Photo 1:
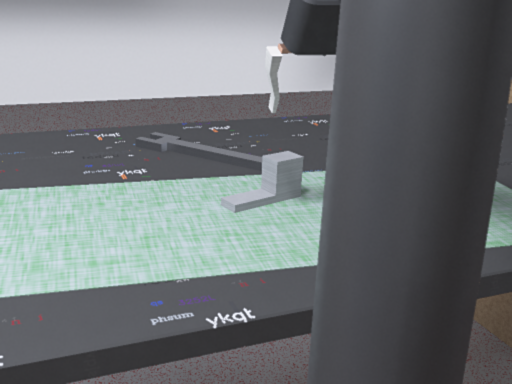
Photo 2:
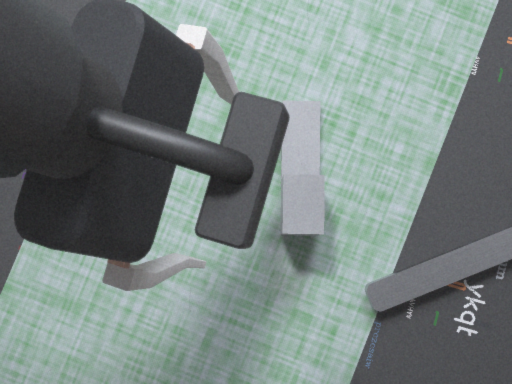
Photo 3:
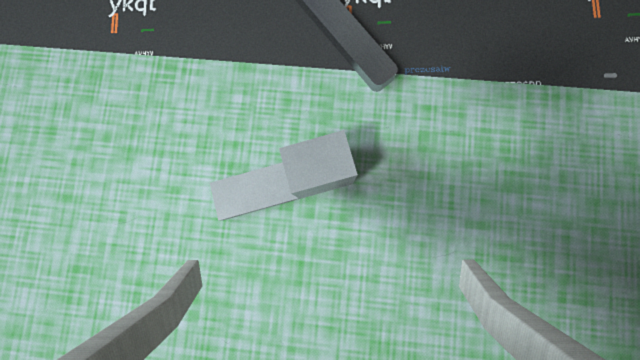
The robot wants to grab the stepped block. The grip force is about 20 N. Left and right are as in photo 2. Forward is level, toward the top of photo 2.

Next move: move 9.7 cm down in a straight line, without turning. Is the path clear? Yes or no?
Yes
